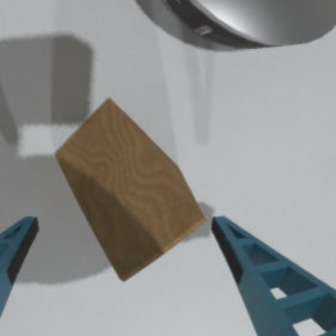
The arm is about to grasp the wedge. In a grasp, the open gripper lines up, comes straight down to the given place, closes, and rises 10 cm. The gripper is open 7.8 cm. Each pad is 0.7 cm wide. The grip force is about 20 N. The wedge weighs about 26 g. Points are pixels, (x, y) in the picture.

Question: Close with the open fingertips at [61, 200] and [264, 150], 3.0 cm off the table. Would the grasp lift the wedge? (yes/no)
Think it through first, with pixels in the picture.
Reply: Way in: clear.
The fingers overlap it by 1.2 cm from their tips.
They meet a corner or a slope.
That's too steep for friction to hold.
Answer: no
